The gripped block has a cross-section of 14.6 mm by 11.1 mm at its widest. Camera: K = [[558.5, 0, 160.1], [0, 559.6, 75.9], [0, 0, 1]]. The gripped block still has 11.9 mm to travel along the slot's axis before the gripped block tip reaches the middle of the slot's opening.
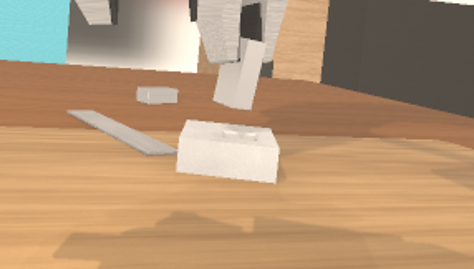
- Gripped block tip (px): (231,105)
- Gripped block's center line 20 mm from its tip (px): (241,63)

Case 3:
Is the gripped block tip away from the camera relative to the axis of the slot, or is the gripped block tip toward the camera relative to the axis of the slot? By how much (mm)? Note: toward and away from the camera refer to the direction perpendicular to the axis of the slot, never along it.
Can't tell exactly from this view: somewhere between 3.0 mm toward and 15.0 mm away. I'd look again from closer, or from another side.
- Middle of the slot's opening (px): (240,135)
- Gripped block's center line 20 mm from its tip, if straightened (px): (235,62)
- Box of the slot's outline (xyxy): [224, 130, 257, 140]
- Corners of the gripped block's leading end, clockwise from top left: (212,100), (230,103), (250,110), (232,108)
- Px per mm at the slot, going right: 2.3

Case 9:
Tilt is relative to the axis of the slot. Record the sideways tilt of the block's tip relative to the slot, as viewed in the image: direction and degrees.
Left, 7°

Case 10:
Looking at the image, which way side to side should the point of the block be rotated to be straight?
Right

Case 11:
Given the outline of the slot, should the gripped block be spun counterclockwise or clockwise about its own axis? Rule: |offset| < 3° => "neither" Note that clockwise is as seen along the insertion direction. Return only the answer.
Clockwise
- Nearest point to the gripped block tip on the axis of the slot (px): (243,109)
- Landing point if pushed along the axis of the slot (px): (228,131)
